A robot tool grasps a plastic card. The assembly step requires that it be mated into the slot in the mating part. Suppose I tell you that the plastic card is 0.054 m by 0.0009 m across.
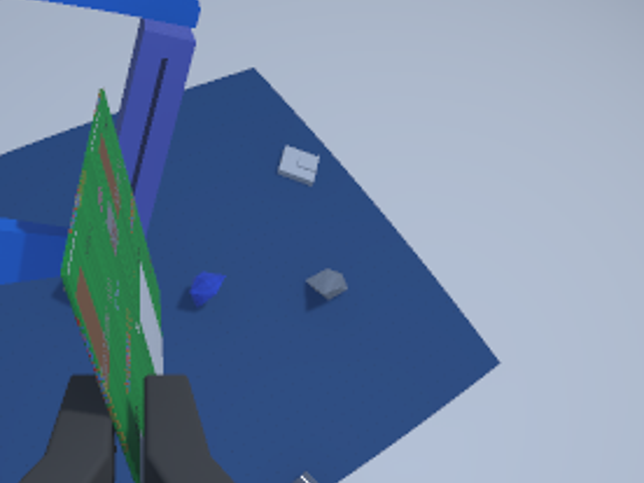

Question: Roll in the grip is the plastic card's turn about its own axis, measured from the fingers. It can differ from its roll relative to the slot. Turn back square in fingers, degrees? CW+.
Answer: +14°
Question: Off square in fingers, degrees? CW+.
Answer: -14°
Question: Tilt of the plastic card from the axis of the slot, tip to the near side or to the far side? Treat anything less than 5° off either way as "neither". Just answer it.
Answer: neither
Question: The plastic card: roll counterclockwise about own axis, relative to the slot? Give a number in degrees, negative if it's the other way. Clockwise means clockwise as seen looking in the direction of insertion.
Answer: +27
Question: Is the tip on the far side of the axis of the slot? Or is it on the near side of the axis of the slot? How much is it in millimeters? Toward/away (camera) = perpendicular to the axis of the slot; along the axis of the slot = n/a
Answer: far side, 4.2 mm
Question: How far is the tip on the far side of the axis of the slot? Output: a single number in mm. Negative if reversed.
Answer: +4.2
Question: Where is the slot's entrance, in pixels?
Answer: [139, 162]
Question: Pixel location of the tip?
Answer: [131, 195]
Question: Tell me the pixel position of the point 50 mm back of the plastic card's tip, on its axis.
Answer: [128, 306]
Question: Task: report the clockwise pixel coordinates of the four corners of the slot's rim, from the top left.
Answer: [161, 61], [166, 62], [119, 255], [114, 254]
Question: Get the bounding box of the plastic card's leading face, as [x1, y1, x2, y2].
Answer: [101, 93, 158, 287]
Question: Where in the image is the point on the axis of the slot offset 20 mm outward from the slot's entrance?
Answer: [138, 193]
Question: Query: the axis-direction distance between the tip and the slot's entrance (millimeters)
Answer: 11.6 mm
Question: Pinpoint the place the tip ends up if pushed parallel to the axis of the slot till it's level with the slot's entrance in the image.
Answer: [132, 178]
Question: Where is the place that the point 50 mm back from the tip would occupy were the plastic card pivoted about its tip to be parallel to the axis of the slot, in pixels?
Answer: [128, 306]
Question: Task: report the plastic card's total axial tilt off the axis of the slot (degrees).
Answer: 0°
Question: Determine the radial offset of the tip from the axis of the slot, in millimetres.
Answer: 4.5 mm
